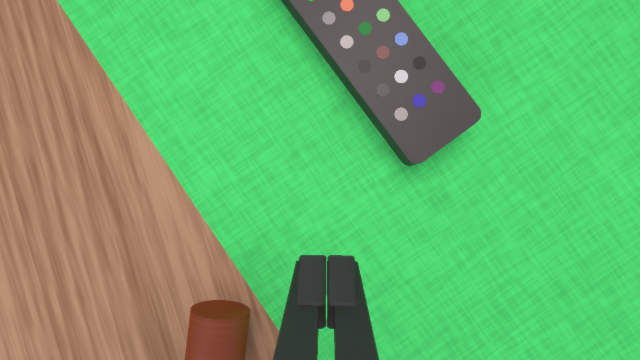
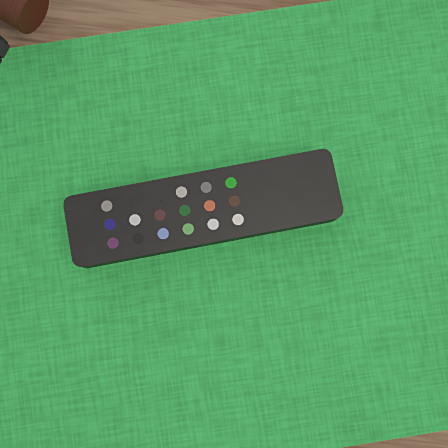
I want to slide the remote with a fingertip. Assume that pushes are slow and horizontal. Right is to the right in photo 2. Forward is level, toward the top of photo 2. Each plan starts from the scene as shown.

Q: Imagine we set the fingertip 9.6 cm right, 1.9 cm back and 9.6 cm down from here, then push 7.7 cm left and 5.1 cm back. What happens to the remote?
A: It slides, and turns counterclockwise by about 10° (seen from above).

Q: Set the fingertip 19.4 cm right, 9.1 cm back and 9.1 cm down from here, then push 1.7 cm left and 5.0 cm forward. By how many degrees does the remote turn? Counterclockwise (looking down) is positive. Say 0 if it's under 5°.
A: 21

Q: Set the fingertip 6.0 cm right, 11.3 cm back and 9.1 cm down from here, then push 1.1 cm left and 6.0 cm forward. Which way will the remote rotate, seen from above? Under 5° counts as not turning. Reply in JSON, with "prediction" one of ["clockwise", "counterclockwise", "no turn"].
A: {"prediction": "clockwise"}

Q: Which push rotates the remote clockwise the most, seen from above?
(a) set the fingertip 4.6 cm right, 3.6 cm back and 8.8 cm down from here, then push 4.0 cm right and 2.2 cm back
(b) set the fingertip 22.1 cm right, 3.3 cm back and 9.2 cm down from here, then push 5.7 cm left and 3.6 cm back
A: (b)

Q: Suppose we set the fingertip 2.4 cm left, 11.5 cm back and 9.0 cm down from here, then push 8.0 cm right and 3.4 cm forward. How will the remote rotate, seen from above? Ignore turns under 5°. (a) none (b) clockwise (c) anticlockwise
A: a

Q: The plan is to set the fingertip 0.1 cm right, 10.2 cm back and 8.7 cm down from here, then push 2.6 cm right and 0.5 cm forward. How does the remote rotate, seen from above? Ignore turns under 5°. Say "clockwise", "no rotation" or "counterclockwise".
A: no rotation

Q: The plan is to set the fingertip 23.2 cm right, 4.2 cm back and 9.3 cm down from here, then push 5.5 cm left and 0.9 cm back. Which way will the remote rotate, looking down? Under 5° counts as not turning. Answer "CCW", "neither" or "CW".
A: neither

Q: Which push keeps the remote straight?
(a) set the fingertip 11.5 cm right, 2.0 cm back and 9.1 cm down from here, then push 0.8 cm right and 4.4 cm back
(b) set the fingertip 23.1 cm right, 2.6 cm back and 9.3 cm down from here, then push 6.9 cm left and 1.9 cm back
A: (b)
